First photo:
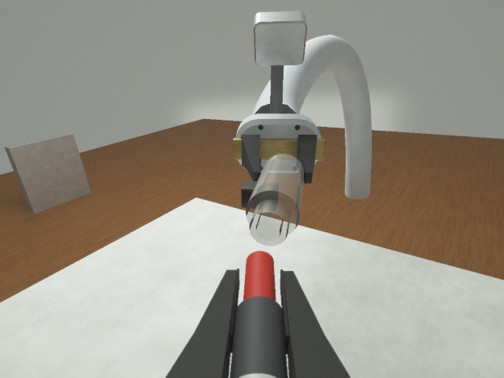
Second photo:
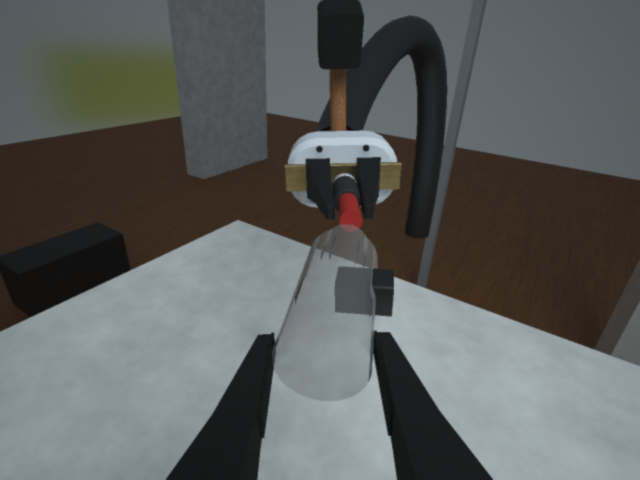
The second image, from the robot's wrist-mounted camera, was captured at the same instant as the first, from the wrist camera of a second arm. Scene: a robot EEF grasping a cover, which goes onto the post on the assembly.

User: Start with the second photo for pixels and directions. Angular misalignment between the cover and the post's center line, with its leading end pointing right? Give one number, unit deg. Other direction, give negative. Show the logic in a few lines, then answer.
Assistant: Leading end at (346, 243)
50 mm back along its center line: (334, 302)
If it were straight, that would be at (354, 302)
The difference has a component of 20.5 px left
At about 2.6 px/mm, that's 20.5 / 2.6 = 7.9 mm
Its back end leans asin(7.9 / 50) = 9° that way, so its leading end points right
=> +9
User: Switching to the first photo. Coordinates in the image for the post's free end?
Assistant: (259, 262)
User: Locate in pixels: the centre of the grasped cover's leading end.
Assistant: (268, 229)
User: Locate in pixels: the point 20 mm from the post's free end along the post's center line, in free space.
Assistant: (260, 237)
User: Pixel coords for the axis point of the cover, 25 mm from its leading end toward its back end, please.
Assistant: (274, 208)
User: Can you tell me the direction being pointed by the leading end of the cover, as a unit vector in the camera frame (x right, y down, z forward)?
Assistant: [-0.19, 0.41, -0.89]
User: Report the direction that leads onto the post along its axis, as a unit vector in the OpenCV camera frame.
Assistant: [-0.03, 0.42, -0.91]
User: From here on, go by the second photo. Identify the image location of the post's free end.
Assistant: (351, 221)
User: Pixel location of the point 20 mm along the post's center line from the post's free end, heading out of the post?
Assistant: (353, 237)
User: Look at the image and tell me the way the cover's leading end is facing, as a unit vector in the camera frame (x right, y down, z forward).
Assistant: [0.15, -0.45, 0.88]
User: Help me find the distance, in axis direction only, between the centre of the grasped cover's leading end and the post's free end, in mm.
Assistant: 26.9
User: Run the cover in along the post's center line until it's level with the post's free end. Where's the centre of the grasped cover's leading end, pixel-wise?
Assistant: (343, 221)
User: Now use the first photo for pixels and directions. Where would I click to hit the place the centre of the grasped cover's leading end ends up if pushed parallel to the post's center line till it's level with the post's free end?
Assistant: (269, 262)
